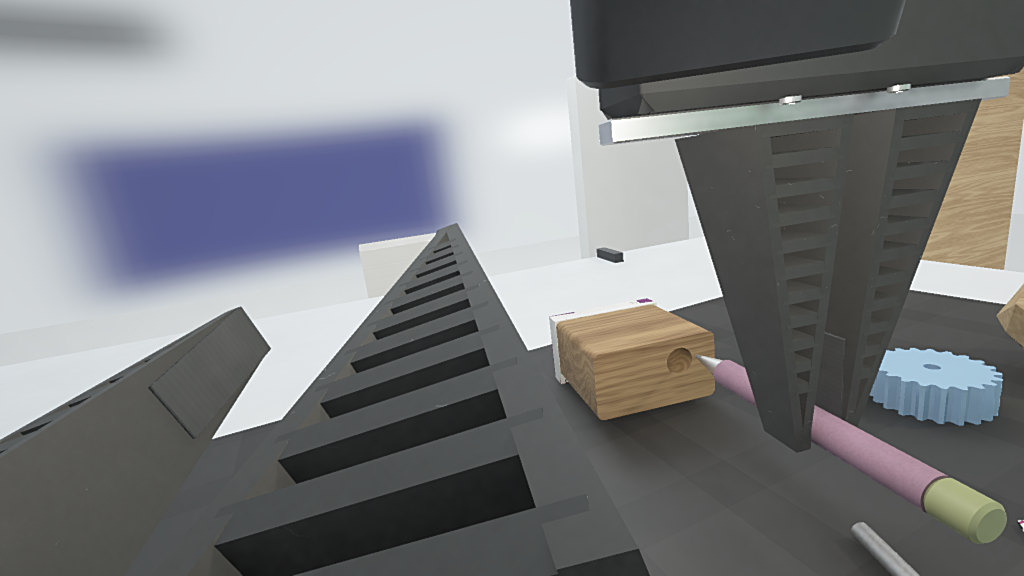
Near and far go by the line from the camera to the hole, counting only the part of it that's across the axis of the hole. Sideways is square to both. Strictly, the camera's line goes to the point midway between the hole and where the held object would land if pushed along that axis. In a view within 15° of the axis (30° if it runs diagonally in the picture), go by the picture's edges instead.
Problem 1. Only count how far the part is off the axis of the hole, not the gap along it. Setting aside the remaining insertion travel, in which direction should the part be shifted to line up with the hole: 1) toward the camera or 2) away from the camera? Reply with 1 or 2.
1
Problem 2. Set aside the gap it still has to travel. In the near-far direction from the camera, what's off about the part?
It's too far from the camera.
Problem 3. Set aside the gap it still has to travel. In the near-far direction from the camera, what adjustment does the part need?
Move it nearer the camera.
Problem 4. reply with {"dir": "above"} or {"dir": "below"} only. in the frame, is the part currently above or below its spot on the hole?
{"dir": "above"}
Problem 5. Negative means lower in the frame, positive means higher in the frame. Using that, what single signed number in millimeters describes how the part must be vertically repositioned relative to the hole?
-6.2 mm
